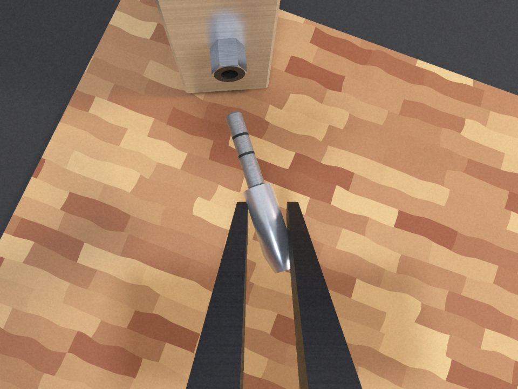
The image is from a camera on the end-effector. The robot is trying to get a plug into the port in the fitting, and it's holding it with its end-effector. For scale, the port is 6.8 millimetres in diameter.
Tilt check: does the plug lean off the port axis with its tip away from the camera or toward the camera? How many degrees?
Toward, 1°
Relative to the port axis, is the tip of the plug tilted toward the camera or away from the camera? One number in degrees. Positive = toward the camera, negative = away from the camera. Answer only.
+1
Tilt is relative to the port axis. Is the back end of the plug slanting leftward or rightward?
It slants rightward.
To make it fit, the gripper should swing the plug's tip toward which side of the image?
Right
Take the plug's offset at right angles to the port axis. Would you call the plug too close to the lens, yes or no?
Yes
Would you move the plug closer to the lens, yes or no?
No
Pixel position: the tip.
(233, 114)
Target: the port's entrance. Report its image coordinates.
(229, 74)
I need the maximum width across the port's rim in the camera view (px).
17 px
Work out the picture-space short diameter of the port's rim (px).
8 px
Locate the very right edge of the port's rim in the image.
(238, 73)
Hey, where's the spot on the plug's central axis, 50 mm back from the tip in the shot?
(274, 240)
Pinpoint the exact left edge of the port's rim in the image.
(221, 75)
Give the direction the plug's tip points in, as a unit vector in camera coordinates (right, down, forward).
[-0.31, -0.94, 0.14]
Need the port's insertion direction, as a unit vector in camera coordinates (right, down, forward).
[-0.09, -0.98, 0.17]
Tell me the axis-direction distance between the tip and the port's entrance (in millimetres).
19 mm
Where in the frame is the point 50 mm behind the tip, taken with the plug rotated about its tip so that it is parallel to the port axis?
(243, 246)
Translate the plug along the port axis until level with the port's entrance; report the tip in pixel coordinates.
(229, 68)
